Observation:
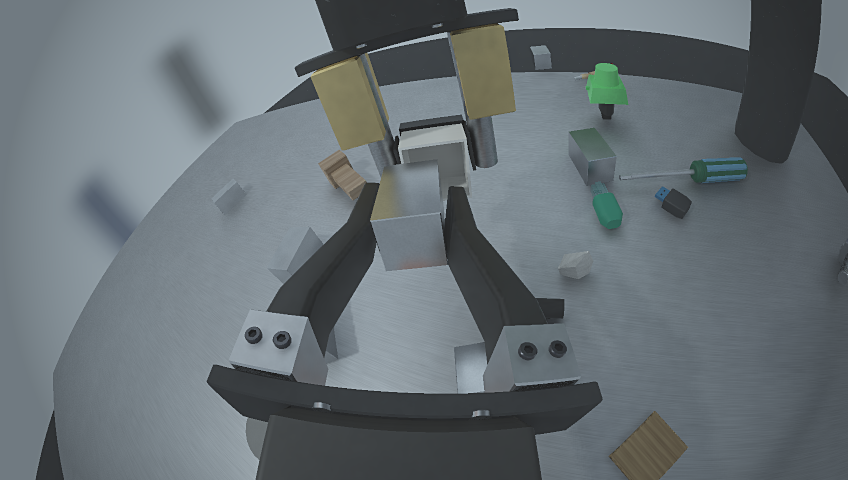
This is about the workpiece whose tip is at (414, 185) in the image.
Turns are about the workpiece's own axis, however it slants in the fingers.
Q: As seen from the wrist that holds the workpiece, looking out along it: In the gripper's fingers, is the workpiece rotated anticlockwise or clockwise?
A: Anticlockwise

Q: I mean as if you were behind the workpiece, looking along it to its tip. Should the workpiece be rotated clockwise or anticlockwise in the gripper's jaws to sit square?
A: Clockwise

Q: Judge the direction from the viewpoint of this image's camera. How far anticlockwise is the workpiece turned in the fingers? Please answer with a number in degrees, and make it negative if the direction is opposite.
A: 11

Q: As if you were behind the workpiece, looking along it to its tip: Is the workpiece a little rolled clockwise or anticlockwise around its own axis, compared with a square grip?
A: Anticlockwise
